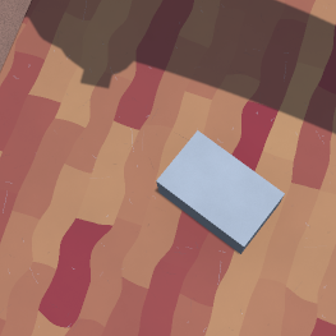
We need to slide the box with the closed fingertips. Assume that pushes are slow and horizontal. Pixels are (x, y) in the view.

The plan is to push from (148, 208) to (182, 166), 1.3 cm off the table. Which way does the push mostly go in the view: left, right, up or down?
up

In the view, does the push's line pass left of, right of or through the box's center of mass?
Left of it

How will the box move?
It slides, and turns clockwise by about 30° (seen from above).
